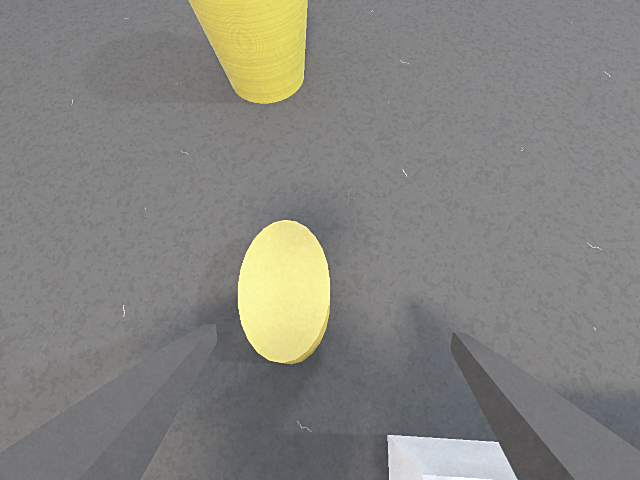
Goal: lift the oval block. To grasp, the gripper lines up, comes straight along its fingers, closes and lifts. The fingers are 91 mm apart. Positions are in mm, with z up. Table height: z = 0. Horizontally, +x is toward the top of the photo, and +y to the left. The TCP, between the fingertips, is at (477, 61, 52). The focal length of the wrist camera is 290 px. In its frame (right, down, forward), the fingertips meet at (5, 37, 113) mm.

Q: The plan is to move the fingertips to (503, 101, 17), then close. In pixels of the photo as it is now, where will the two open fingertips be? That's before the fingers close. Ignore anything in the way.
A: (175, 289) and (342, 293)

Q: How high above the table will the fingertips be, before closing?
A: 17 mm

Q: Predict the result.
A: It's held firmly, and lifts cleanly.

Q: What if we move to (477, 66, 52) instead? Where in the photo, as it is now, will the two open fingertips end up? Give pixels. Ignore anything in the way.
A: (205, 332) and (439, 340)

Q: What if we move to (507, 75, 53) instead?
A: (193, 260) and (404, 265)

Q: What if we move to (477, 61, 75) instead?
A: (190, 323) and (479, 333)

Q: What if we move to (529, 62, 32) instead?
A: (242, 235) and (415, 238)

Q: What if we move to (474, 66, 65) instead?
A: (188, 334) and (452, 344)

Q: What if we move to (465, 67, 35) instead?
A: (212, 366) and (427, 374)

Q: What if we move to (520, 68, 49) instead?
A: (218, 236) and (415, 240)

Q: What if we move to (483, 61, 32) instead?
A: (233, 323) and (432, 329)
